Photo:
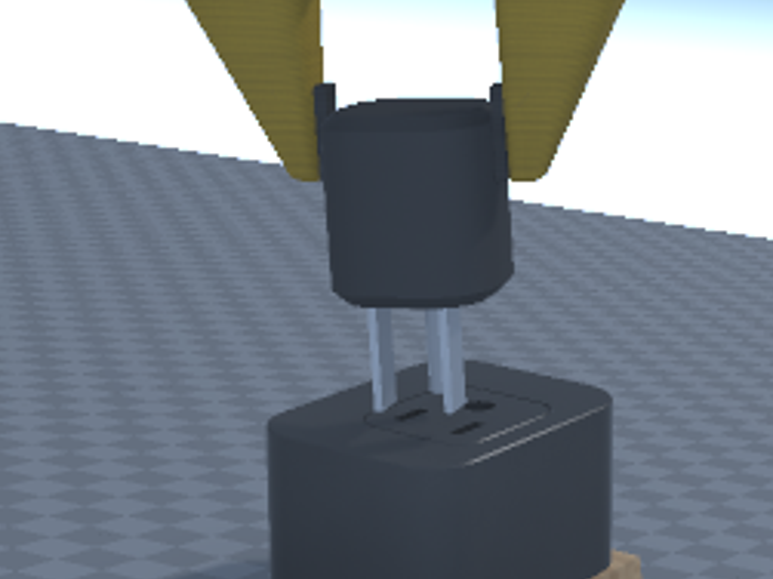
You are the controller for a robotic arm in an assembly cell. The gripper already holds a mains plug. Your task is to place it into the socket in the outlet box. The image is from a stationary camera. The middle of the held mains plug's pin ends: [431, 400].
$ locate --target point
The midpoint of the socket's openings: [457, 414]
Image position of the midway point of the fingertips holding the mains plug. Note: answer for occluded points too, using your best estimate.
[417, 179]
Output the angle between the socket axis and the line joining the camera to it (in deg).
72°
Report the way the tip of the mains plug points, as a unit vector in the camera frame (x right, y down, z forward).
[0.04, 0.98, 0.20]
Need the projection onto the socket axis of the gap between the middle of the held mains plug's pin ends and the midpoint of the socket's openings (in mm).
4.2 mm
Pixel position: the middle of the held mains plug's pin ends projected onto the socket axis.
[457, 391]
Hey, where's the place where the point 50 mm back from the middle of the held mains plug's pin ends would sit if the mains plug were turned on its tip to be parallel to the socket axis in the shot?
[428, 117]
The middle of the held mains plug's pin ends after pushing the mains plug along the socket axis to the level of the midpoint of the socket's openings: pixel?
[431, 423]
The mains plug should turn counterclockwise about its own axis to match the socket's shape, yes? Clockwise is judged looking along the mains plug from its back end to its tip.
No
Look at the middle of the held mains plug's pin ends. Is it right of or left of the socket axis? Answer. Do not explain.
Left
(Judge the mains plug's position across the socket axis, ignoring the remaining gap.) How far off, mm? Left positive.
4.5 mm
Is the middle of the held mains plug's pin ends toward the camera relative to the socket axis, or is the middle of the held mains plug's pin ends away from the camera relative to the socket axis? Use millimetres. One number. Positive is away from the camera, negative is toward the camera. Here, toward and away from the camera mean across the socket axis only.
-5.1
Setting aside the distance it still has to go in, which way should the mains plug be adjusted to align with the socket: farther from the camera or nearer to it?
Farther
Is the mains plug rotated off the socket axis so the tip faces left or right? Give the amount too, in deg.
Right, 3°
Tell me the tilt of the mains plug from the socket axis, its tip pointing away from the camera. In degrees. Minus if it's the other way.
-3
